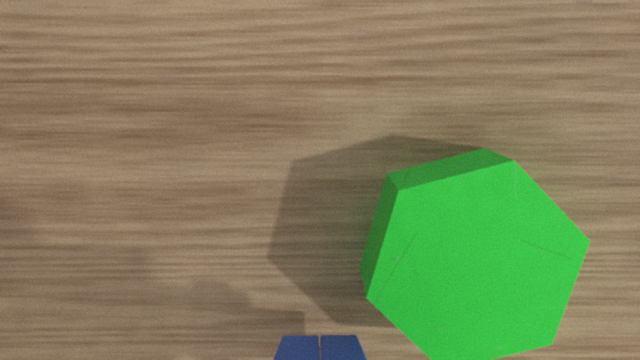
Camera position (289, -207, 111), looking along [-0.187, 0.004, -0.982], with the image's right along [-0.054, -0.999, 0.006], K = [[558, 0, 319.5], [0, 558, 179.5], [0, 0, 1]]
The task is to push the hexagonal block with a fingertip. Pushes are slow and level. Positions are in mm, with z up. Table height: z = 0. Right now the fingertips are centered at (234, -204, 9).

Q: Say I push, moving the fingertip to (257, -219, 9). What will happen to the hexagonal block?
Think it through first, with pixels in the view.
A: The push goes from (319, 359) to (388, 243).
In the view, it goes mostly up.
The center of mass is at (465, 254).
The push's line passes left of the center of mass.
Pushing up, left of the center of mass, turns it clockwise.
Answer: It slides, and turns clockwise by about 30° (seen from above).
